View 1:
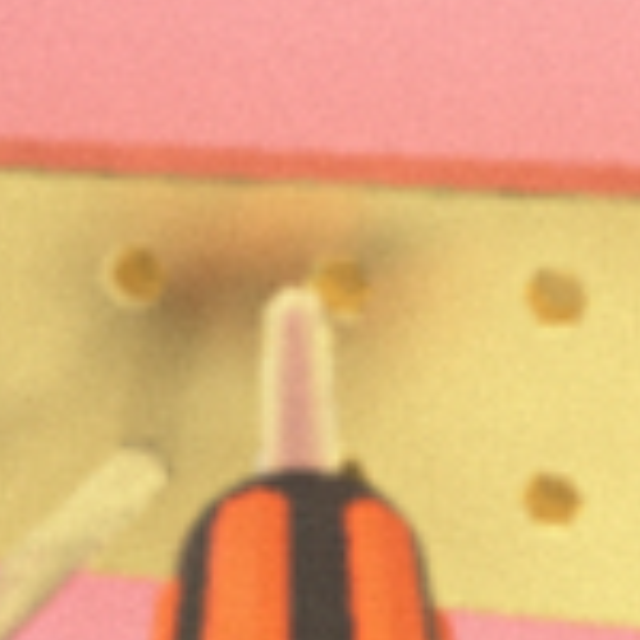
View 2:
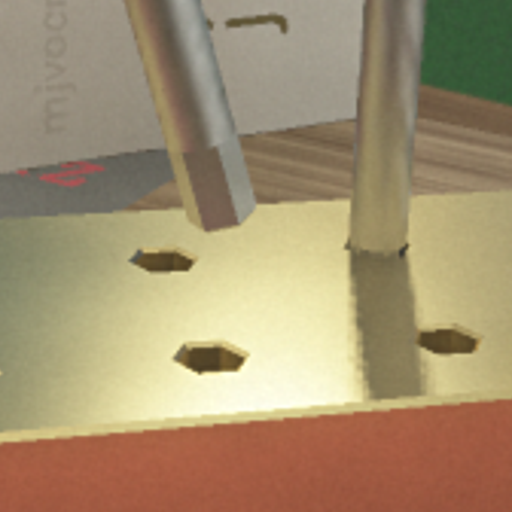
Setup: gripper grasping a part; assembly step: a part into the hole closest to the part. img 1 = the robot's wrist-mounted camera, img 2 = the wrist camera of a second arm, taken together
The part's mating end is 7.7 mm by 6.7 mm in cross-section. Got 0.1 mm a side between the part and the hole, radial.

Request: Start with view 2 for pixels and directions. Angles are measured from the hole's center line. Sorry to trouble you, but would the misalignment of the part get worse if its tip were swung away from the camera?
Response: Yes
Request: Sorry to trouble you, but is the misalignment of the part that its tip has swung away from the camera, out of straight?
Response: Yes
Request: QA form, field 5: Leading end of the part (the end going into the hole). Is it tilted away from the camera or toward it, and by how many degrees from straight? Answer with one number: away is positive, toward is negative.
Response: 3.6°
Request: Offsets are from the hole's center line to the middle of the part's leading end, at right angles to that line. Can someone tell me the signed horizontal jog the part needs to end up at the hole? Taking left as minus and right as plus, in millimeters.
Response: -1 mm
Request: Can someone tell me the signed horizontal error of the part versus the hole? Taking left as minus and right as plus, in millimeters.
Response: +1 mm
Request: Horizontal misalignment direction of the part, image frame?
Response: right
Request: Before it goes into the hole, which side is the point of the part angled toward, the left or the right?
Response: It's angled toward the right.
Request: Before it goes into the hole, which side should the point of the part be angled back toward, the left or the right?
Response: It should be angled back toward the left.
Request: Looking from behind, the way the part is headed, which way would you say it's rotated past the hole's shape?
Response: Clockwise.
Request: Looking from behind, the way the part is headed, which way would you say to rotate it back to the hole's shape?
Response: Counterclockwise.
